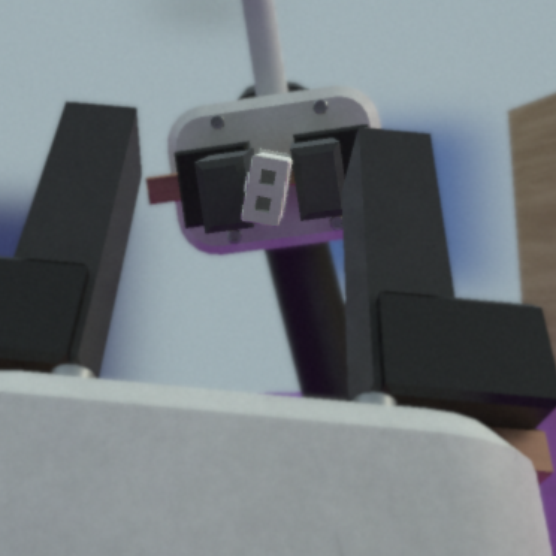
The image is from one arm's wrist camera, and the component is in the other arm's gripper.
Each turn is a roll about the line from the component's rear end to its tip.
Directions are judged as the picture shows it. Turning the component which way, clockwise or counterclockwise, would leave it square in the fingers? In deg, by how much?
Counterclockwise, 18°
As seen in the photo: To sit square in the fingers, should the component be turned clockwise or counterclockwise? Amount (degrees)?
Counterclockwise, 18°
